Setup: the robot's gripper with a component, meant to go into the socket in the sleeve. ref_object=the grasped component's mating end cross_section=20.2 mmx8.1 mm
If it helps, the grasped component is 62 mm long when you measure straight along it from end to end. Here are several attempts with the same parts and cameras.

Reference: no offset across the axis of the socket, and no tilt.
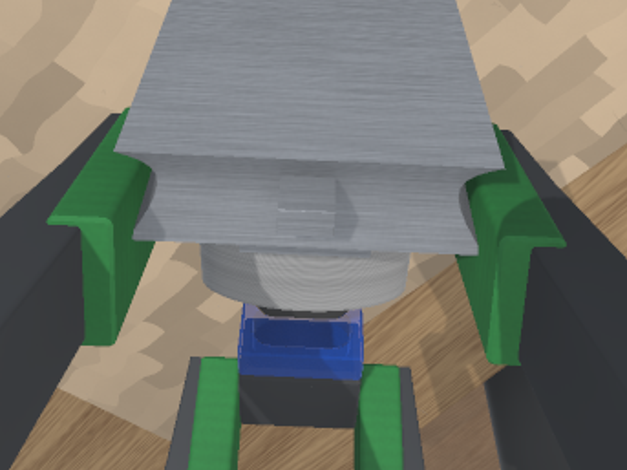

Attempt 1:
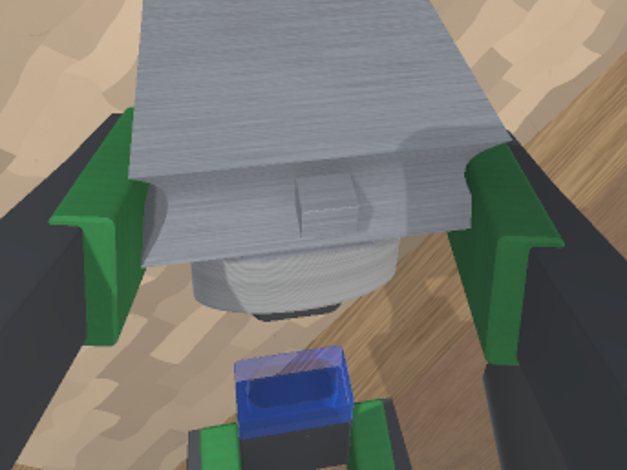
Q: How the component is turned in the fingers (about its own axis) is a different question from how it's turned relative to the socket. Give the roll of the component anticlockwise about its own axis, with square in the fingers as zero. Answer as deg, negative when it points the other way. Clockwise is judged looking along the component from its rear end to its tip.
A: 11
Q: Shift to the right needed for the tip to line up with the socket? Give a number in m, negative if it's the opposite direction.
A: -0.0004
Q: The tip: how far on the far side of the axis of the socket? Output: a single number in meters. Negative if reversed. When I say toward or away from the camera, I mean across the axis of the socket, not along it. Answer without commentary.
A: -0.0001
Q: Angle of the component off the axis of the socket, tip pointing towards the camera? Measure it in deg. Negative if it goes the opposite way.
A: 0

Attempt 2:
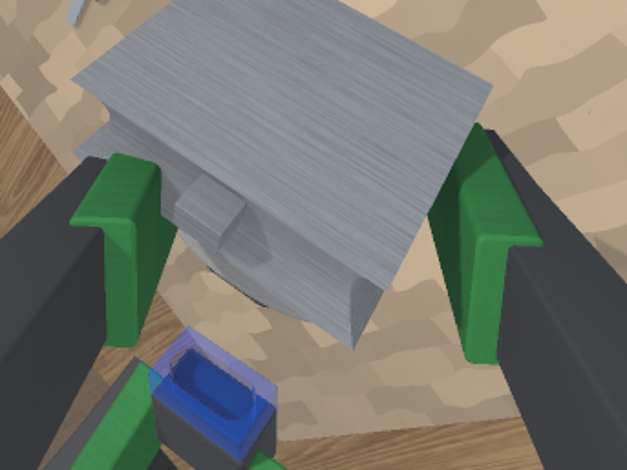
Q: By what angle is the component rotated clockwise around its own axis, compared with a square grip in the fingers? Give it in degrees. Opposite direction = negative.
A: 29
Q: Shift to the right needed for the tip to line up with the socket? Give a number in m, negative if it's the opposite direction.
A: -0.0080
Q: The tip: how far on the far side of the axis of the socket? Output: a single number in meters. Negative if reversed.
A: 0.0083
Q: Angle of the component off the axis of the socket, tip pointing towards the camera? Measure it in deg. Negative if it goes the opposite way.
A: -11

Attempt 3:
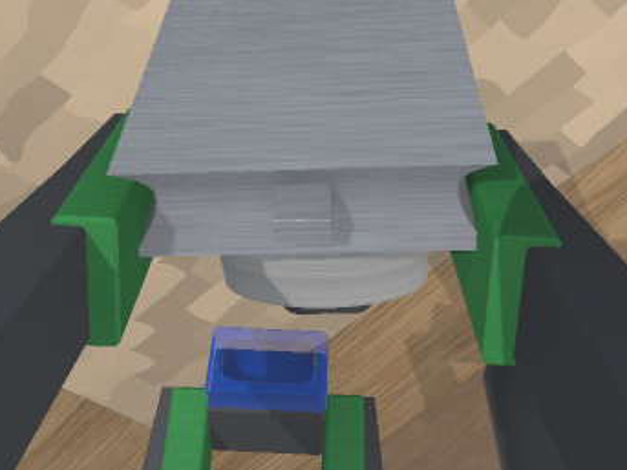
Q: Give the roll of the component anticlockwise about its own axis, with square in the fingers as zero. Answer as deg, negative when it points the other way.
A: 0
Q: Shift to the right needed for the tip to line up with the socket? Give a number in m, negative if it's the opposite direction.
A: -0.0121
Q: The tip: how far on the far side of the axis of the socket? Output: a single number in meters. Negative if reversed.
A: 0.0026
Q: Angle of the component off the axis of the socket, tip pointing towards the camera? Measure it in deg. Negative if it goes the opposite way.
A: 0
